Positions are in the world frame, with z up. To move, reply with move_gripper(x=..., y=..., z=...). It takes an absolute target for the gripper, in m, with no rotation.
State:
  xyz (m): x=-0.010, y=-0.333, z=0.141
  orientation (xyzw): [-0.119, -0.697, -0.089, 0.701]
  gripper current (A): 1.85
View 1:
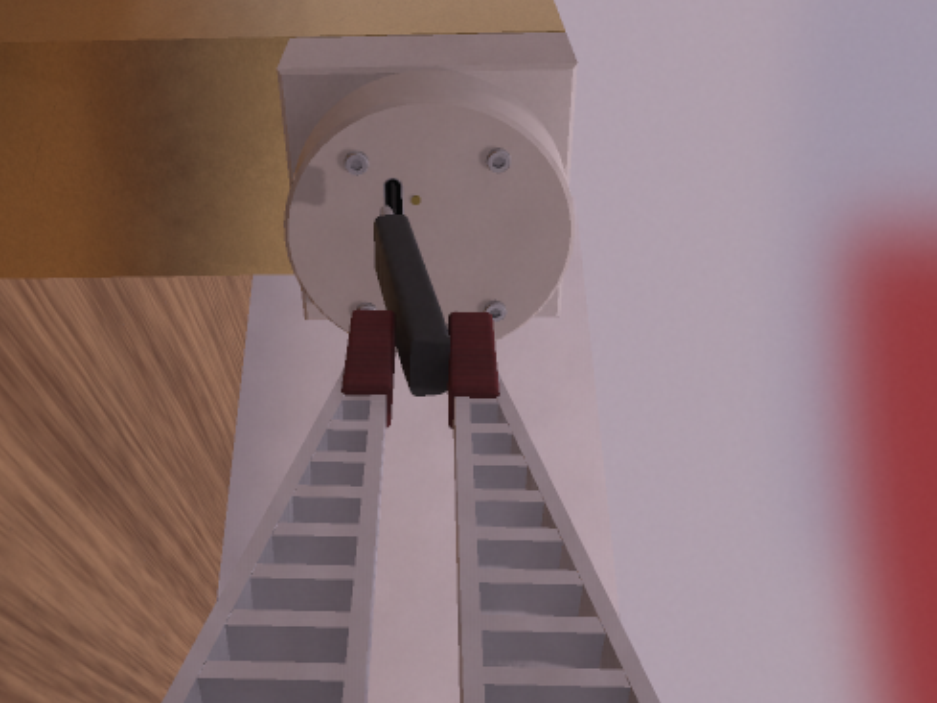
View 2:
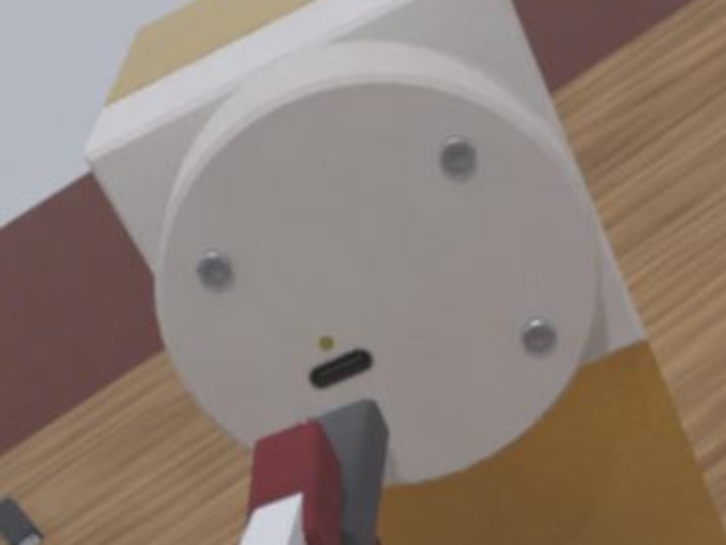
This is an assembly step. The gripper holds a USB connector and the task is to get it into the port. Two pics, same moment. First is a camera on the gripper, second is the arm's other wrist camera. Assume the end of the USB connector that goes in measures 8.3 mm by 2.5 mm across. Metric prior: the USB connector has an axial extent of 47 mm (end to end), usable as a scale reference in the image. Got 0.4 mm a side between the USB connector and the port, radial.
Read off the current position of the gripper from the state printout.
x=-0.010, y=-0.333, z=0.141
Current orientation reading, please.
[-0.119, -0.697, -0.089, 0.701]
